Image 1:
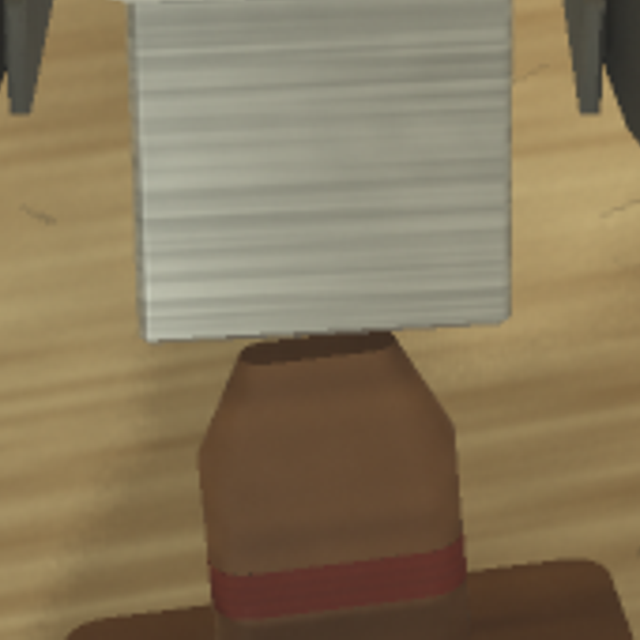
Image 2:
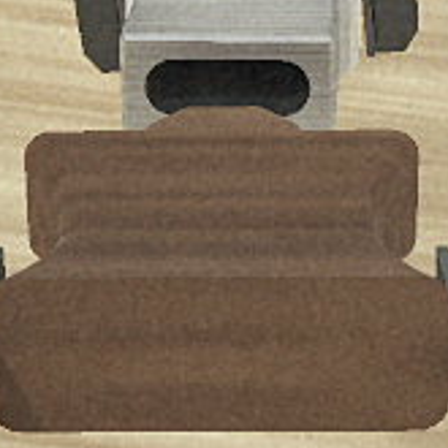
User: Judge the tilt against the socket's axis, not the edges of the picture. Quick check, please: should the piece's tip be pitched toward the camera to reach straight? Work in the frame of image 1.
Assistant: Yes
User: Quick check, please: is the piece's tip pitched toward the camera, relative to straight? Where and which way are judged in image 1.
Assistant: No
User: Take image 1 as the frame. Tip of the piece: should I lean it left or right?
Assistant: Right.
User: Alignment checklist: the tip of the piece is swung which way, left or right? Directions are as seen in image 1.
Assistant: left
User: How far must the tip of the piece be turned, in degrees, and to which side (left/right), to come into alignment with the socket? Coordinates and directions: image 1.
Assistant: 4 degrees, right
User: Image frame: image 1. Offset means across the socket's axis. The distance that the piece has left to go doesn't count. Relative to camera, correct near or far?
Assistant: Near
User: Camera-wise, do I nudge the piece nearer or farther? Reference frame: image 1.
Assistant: nearer
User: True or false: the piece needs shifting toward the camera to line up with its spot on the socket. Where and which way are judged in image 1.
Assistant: True
